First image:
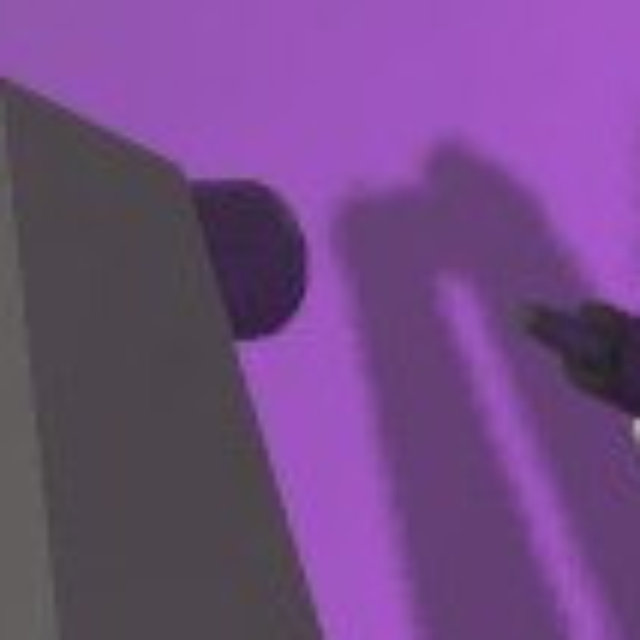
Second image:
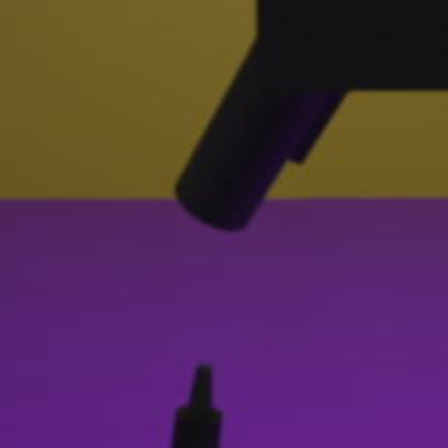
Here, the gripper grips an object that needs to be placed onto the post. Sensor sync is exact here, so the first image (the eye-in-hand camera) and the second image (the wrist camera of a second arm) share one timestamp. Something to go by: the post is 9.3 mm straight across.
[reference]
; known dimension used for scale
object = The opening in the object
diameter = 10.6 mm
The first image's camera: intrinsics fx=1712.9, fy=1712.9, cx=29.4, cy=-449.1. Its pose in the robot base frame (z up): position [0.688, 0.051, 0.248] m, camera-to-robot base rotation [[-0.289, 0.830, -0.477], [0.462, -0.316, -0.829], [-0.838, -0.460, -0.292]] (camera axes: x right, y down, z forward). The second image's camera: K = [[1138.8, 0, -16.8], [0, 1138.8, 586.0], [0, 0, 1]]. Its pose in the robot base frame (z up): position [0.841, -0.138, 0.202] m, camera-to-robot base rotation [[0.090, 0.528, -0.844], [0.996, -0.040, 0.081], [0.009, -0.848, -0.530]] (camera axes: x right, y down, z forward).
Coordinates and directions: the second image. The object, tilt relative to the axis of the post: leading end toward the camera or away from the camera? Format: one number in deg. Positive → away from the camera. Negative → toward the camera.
14
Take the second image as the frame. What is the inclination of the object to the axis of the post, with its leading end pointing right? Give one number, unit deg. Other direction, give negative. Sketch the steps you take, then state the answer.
Leading end at (210, 205)
10 mm back along its center line: (243, 150)
If it were straight, that would be at (218, 138)
The difference has a component of 26.2 px right
At about 6.72 px/mm, that's 26.2 / 6.72 = 3.9 mm
Its rear end leans asin(3.9 / 10) = 23° that way, so its leading end points left
Answer: -23
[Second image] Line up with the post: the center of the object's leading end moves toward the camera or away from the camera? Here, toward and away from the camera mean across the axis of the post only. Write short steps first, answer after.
The second image: leading end at (210, 205), post at (204, 366)
The first image: leading end at (250, 257), post at (523, 315)
Let g be the gap along the axis, d the offset away from the second image's camera, and s the offset to the right in the second image
s ≈ -2.0 mm
In the second image it looks 24.7 mm out along the axis: 0.94 g + 0.35 d = 24.7
In the first image it looks 4.8 mm across the axis (down is positive): -1.0 d + 0.07 s = 4.8
Solving: g = 28.1 mm, d = -4.9 mm
Answer: Away
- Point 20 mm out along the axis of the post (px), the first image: (355, 242)
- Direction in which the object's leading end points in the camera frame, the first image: [0.70, 0.23, 0.67]
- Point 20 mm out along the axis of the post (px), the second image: (218, 250)
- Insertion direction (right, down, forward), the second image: [-0.01, 0.85, 0.53]
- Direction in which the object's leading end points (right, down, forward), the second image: [-0.34, 0.59, 0.73]
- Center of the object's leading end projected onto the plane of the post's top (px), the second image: (191, 376)
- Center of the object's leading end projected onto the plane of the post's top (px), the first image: (492, 360)
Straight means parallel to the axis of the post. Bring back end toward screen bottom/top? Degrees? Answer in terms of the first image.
Toward screen top, 15°
